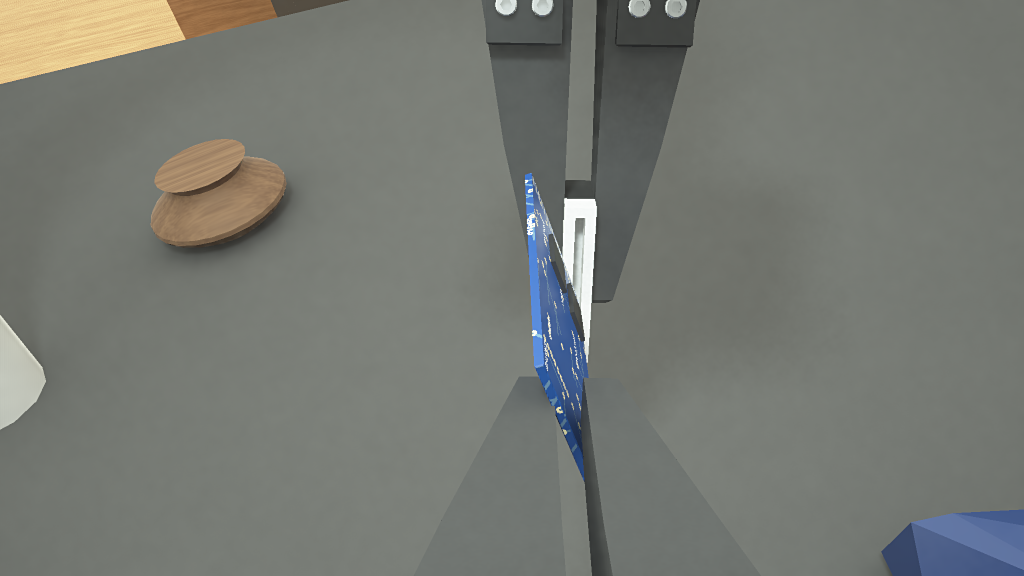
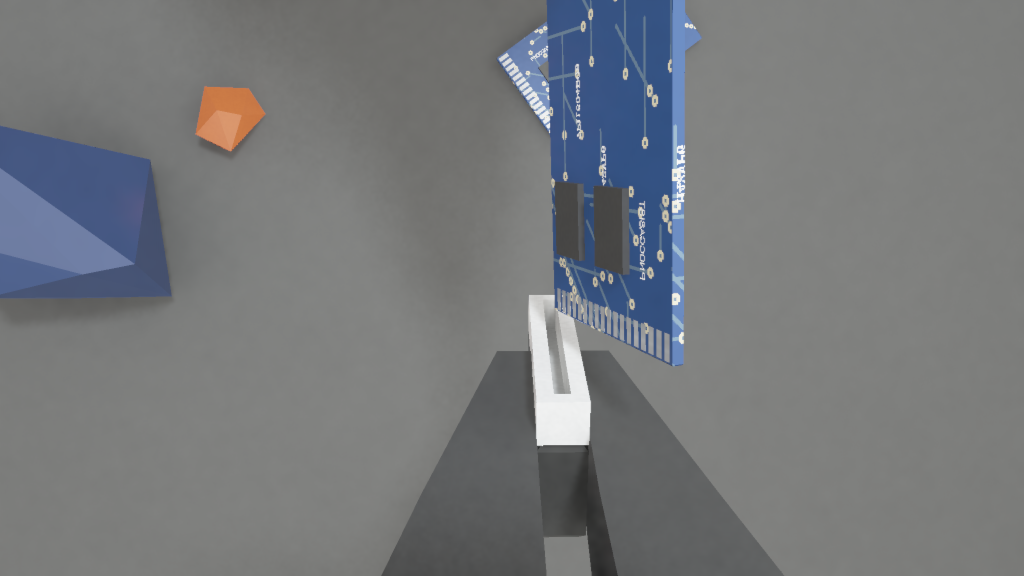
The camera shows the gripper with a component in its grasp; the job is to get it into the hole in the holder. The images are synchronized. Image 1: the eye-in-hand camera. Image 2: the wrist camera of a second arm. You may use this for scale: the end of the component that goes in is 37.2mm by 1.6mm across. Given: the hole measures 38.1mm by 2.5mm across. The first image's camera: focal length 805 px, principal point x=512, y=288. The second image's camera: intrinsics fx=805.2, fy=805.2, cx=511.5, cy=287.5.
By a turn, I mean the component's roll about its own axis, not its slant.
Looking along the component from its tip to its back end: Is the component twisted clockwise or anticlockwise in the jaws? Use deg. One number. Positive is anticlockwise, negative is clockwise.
-20
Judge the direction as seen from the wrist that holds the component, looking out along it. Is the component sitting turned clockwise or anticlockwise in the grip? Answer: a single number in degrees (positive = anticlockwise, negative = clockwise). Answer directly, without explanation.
+20
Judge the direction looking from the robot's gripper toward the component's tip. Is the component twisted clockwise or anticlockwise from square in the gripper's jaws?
Anticlockwise
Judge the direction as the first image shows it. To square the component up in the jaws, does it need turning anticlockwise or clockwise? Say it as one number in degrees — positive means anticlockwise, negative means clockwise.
-20
